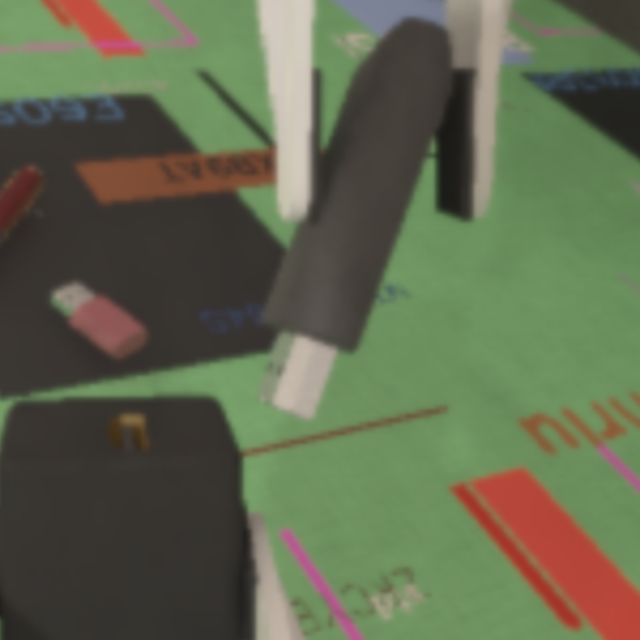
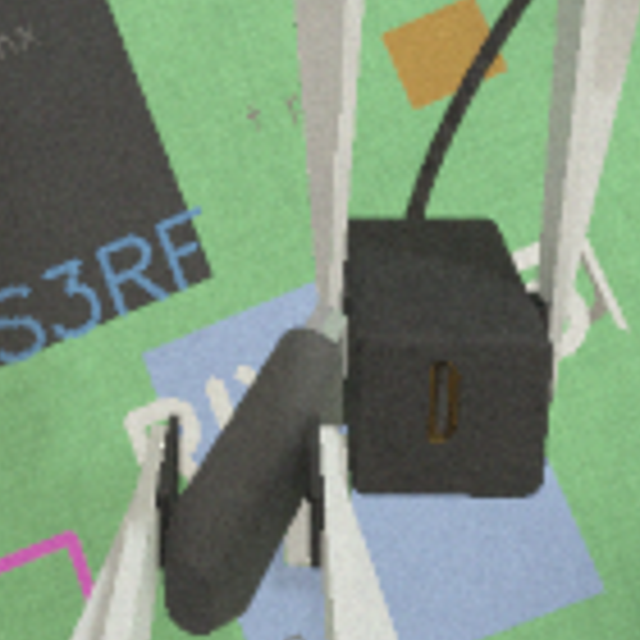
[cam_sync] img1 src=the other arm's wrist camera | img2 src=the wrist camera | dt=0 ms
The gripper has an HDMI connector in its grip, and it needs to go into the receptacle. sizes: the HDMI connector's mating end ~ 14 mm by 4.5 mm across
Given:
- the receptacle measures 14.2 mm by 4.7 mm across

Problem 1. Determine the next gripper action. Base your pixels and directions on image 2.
Tilt the HDMI connector's tail end 24° right and 7° towards the camera, pivoting on its leading end. Shift the HDMI connector 1.49 cm right and 1.71 cm away from the camera. Then guide it straight in.
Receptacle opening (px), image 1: (127,432)
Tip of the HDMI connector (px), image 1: (280,408)
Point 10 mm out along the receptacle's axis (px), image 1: (126,358)
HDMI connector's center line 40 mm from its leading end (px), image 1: (392,103)
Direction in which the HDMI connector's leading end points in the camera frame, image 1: [-0.36, 0.93, -0.11]
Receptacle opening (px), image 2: (444,402)
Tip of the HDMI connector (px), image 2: (333,342)
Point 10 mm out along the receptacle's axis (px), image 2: (453,437)
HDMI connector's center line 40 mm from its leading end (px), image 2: (221,538)
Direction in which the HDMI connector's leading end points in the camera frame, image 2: [0.38, -0.43, 0.82]
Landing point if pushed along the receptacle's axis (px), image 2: (331,321)
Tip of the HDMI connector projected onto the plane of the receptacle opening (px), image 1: (280,464)
